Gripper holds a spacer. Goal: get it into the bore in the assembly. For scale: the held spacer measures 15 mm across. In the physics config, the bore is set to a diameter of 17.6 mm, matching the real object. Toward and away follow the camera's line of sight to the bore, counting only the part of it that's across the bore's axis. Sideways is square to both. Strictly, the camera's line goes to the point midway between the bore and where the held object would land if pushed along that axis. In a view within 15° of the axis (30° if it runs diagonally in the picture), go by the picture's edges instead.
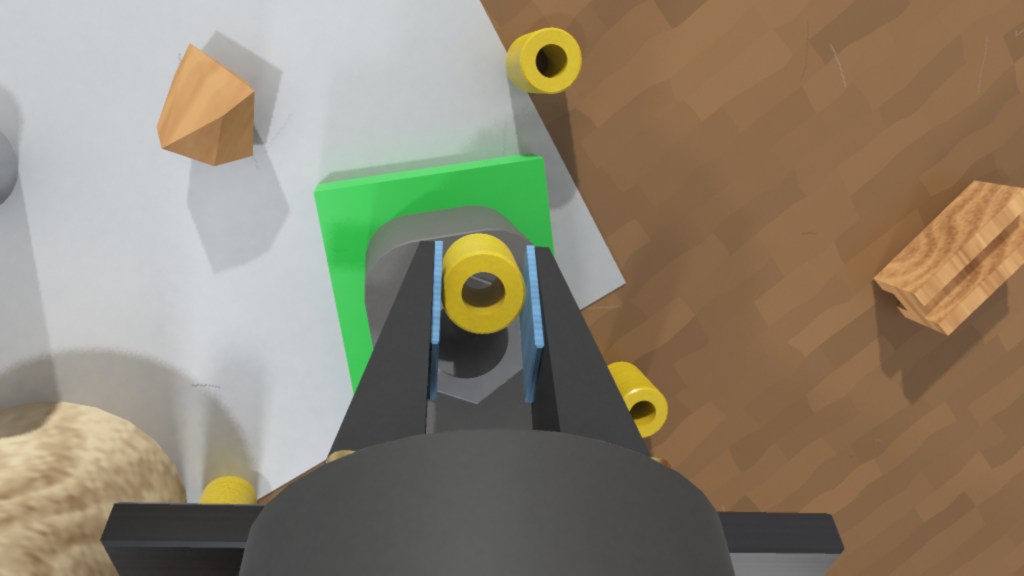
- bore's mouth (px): [467, 339]
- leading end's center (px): [478, 270]
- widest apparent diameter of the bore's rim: 83 px
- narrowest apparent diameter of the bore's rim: 78 px
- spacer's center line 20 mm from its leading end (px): [483, 292]
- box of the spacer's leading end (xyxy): [441, 233, 515, 306]
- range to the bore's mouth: 16.1 cm
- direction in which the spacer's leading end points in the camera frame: [-0.08, -0.22, 0.97]
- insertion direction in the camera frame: [-0.18, -0.26, 0.95]
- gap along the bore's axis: 4.3 mm
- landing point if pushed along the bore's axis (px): [475, 265]
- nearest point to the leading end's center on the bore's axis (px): [470, 346]

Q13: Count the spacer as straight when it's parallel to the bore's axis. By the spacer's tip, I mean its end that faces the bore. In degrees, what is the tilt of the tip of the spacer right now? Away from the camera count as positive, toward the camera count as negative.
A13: +4°

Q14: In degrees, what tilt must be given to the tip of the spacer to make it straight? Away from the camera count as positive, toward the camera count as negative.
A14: -4°

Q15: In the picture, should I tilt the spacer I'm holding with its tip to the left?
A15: Yes

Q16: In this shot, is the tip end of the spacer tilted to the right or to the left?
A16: It's tilted to the right.

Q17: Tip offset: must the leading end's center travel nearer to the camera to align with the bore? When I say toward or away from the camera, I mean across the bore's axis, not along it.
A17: no

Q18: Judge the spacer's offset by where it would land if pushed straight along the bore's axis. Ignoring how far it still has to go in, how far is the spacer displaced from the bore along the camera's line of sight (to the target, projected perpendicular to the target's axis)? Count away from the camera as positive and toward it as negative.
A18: -14.1 mm
